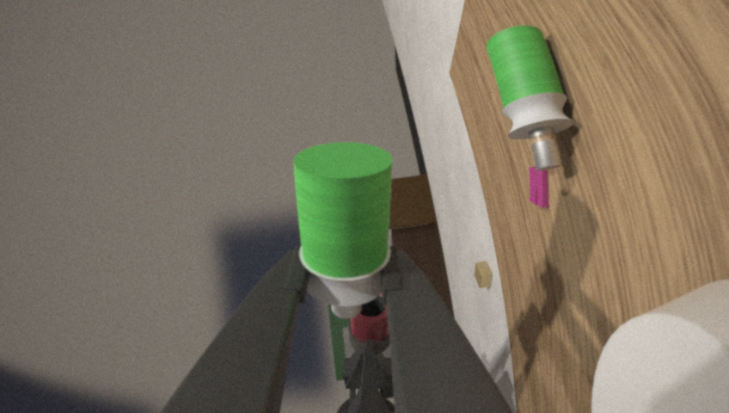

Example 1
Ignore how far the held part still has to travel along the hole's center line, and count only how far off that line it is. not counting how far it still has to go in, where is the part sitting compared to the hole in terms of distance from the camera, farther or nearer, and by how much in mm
nearer, 10.3 mm

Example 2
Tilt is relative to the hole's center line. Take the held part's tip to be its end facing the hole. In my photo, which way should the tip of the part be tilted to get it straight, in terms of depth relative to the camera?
Away from the camera

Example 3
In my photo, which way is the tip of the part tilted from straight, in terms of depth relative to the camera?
Toward the camera

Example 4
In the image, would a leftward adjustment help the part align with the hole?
No
